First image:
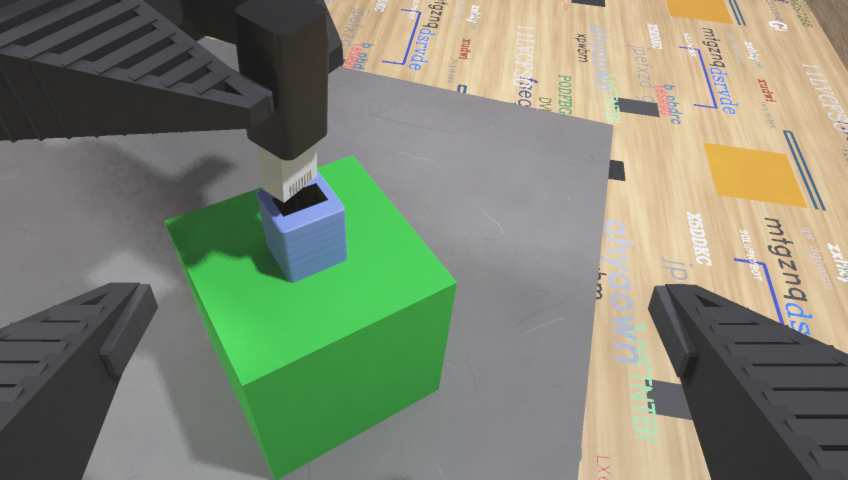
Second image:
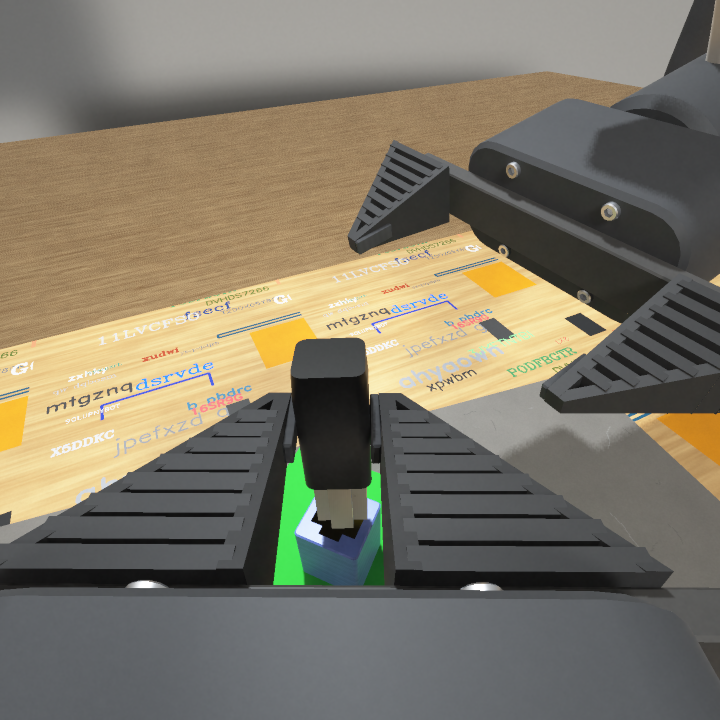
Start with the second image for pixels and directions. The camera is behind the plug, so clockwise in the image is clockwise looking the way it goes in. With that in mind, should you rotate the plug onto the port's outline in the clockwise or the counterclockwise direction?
Rotate it in the clockwise direction.
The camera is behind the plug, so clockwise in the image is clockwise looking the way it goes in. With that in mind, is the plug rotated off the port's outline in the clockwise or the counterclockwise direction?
It's rotated off in the counterclockwise direction.
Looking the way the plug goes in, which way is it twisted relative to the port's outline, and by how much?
Counterclockwise, 24°
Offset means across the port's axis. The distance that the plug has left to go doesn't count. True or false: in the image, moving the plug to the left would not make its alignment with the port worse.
True
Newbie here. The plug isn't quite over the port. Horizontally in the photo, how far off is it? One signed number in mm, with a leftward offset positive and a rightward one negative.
-1.4 mm
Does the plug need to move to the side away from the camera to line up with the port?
Yes
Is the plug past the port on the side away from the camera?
No
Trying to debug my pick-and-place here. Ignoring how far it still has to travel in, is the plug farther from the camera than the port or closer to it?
Closer
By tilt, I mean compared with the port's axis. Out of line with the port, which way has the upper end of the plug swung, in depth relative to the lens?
Away from the lens
